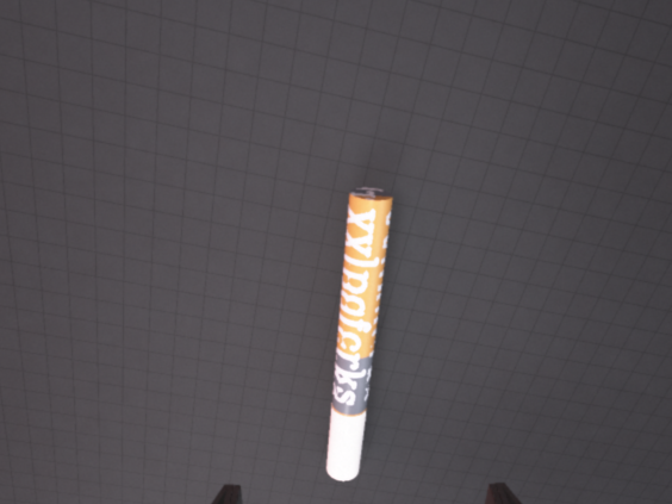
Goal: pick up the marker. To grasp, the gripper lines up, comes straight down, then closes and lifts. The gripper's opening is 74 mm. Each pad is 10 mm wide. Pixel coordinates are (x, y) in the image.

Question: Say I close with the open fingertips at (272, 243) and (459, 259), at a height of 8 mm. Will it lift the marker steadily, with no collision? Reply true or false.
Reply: true
